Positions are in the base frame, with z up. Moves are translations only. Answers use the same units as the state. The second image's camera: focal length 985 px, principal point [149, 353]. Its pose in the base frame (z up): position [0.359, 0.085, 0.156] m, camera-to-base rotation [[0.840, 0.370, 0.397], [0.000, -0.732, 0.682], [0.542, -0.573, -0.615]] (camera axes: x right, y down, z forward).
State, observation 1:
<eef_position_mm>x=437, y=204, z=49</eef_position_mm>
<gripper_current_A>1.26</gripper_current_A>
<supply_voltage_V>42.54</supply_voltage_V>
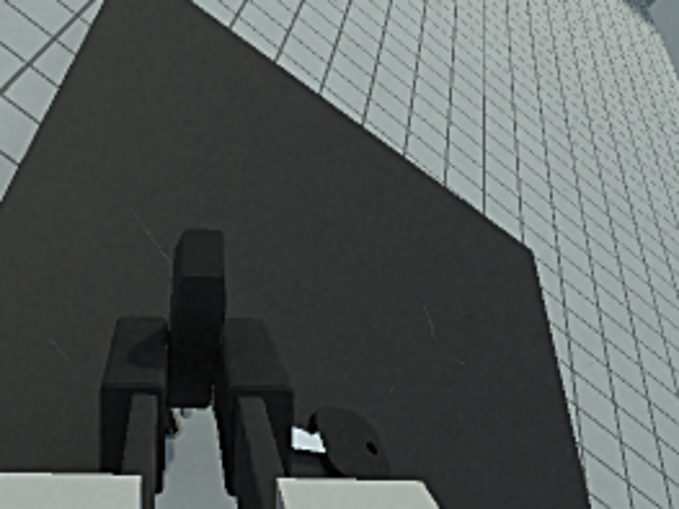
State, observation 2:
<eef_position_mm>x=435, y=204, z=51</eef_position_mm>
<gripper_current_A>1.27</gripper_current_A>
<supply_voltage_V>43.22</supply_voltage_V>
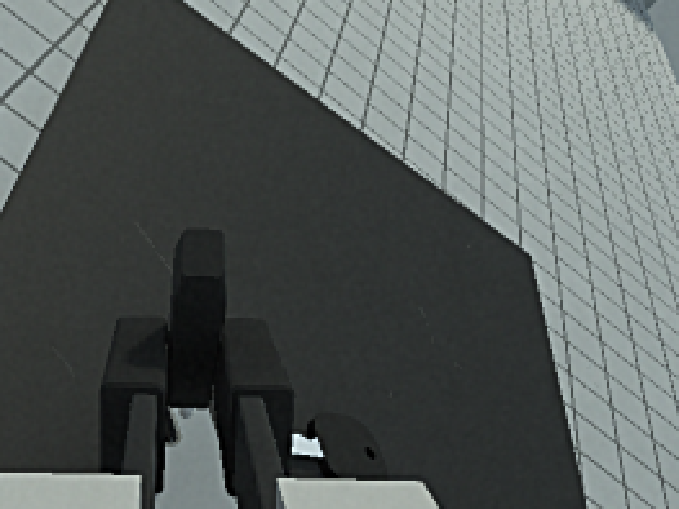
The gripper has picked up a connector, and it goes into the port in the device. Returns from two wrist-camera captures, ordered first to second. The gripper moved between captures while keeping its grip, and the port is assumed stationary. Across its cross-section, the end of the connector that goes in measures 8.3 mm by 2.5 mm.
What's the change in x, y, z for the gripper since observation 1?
x=-2, y=0, z=2
